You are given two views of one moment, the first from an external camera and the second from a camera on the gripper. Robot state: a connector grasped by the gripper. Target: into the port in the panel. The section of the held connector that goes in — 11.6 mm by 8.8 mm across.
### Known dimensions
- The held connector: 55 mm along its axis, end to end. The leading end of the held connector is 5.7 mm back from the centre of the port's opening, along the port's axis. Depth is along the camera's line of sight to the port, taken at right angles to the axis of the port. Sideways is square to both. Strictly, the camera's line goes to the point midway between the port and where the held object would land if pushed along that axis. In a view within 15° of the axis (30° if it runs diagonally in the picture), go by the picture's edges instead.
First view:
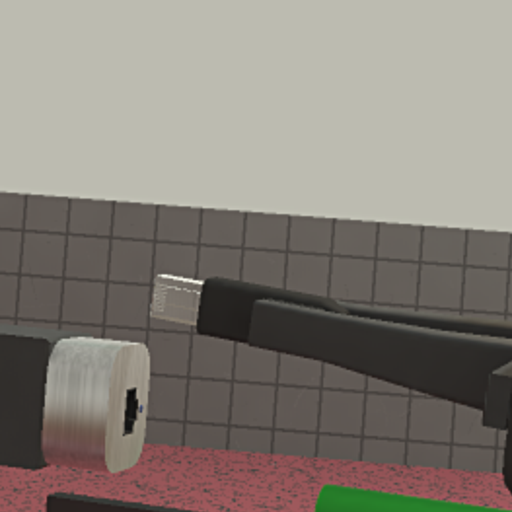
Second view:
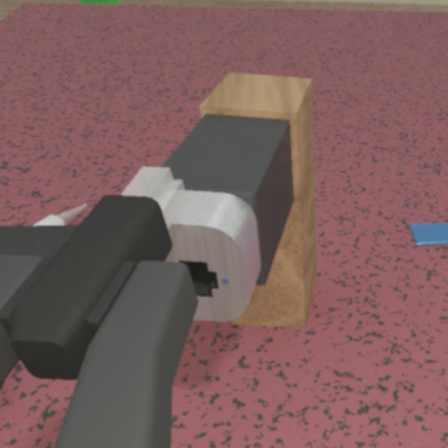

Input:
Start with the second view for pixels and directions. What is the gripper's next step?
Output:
Swing the connector's back end 5° closer to the camera, pivoting on its tip. Turn it 2° clockwise, as seen from its back end. Shift the connector 19 mm right and 27 mm farther from the camera. Then guide it straight in.
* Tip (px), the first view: (156, 295)
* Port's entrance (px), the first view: (129, 411)
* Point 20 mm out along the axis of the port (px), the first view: (197, 419)
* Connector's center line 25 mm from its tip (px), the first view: (240, 311)
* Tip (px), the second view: (162, 187)
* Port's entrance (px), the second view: (196, 279)
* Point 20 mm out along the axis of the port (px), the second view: (172, 325)
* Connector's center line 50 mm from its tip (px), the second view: (60, 339)
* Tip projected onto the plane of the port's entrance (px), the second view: (171, 176)
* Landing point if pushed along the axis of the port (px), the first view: (137, 293)

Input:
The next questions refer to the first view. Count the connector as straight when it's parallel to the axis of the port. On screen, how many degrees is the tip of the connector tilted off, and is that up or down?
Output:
5°, up
